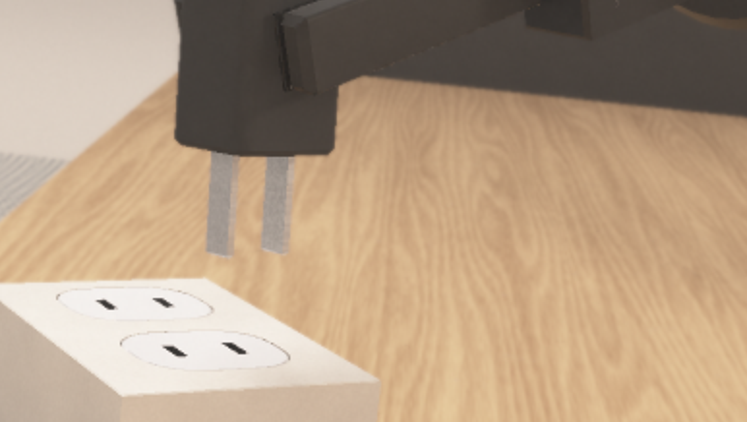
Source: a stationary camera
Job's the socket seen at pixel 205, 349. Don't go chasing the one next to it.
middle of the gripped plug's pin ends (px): [247, 253]
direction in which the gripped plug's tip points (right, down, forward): [-0.06, 0.99, 0.12]
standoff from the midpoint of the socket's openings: 21.5 mm
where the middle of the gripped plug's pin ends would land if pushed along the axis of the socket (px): [235, 368]
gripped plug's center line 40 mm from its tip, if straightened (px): [269, 33]
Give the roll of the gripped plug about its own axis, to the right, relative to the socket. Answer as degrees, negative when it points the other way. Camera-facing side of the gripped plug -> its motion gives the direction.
+10.6
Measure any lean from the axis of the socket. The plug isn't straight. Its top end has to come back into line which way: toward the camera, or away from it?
toward
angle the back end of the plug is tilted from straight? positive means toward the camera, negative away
-4.2°
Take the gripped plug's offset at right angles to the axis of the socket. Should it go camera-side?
No.
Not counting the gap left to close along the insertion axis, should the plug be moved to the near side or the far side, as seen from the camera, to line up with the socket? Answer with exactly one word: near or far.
far
